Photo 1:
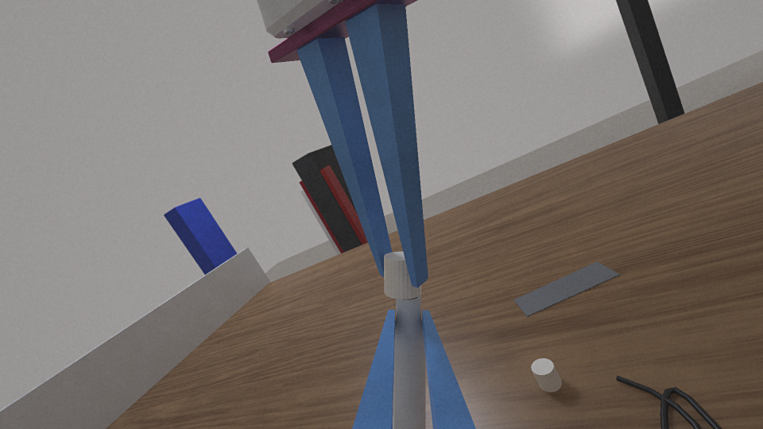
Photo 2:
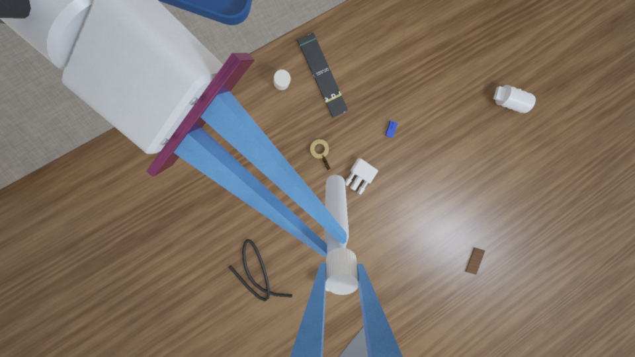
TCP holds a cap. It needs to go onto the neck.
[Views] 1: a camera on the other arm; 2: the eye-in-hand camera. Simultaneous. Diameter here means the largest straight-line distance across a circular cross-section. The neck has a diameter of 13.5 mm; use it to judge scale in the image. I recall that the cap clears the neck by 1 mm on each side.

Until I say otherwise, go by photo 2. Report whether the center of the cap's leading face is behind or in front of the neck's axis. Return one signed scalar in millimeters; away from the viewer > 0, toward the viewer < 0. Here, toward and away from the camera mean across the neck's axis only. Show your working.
Photo 2: leading end at (341, 258), neck at (336, 258)
Photo 1: leading end at (402, 292), neck at (408, 295)
Let g be the gap along the axis, d the offset away from photo 2's camera, and s the offset to the right in photo 2
s ≈ 3.0 mm
In photo 2 it looks 0.0 mm out along the axis: 0.74 g + 0.68 d - 0.01 s = 0.0
In photo 1 it looks -3.1 mm across the axis (right is positive): 0.66 d - 0.75 s = -3.1
Solving: g = 1.2 mm, d = -1.3 mm
So: -1.3

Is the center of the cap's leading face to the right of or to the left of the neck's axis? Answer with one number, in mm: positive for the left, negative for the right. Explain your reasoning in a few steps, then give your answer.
Leading end at (341, 258), neck at (336, 258)
Gap along the axis ≈ 1.2 mm
Pushed straight on, it lands at (341, 257)
Its miss has a component of 4.4 px to the right
Scale that way ≈ 1.46 px/mm
Offset = 4.4 / 1.46 = 3.0 mm
So: -3.0
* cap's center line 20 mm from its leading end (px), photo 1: (402, 256)
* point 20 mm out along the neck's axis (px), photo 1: (408, 259)
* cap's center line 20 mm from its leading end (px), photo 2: (342, 283)
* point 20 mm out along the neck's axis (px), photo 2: (337, 283)
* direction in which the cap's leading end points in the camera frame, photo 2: [0.05, -0.51, 0.86]
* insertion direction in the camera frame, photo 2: [0.05, -0.51, 0.86]
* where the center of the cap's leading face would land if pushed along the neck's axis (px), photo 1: (402, 294)
